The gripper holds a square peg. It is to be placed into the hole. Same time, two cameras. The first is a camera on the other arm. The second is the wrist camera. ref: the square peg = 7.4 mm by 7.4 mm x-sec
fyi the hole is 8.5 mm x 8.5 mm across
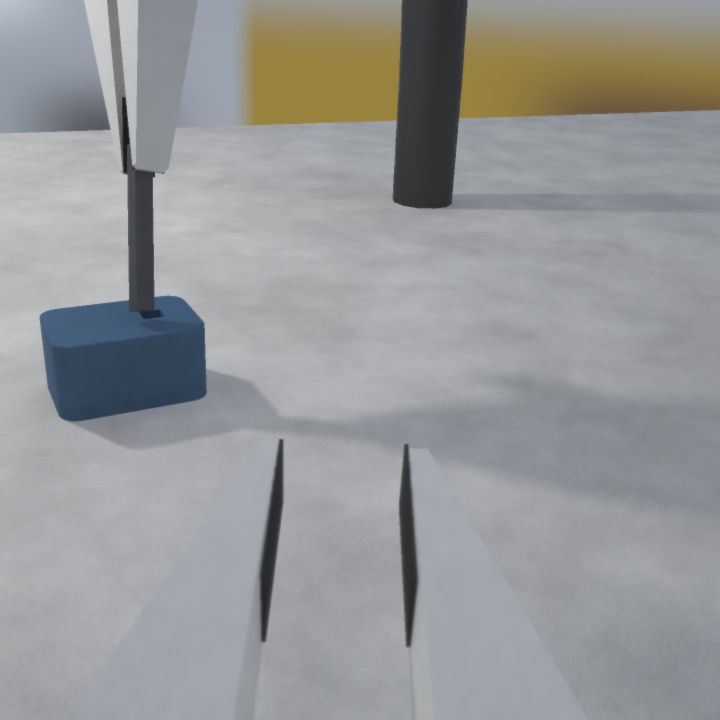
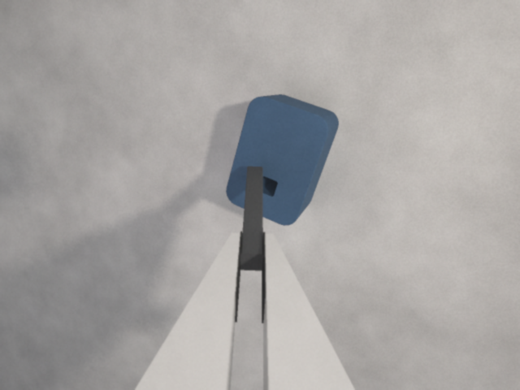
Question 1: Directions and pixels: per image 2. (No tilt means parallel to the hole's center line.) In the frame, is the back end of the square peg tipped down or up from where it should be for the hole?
down
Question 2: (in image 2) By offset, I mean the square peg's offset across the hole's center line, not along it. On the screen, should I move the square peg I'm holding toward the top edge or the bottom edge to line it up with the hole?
bottom
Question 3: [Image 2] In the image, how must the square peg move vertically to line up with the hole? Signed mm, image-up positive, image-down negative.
-7.2 mm
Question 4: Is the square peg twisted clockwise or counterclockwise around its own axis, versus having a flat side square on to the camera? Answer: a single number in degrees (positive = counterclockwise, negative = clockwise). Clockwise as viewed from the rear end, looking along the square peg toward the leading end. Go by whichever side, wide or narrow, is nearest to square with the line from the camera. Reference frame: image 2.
0
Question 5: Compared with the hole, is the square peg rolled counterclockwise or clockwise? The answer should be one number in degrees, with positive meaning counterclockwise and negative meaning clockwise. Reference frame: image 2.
12
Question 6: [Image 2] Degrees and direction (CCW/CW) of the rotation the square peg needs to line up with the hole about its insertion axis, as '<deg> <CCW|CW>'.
12 CW
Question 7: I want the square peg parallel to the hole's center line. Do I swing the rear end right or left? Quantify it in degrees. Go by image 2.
20 degrees left
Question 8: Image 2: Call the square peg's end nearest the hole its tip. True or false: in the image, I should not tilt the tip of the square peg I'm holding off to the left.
True
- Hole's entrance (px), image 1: [151, 314]
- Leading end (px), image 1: [141, 311]
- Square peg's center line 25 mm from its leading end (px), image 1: [140, 245]
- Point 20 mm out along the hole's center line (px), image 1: [149, 265]
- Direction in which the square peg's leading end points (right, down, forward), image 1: [0.01, 1.00, 0.00]
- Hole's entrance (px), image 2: [268, 186]
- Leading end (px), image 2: [254, 173]
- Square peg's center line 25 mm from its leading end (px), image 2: [253, 201]
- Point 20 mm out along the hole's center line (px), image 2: [253, 197]
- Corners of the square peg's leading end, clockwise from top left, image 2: [247, 166], [262, 166], [262, 180], [246, 179]
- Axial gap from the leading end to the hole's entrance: 4.7 mm
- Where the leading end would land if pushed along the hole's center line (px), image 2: [258, 171]
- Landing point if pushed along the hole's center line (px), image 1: [142, 322]
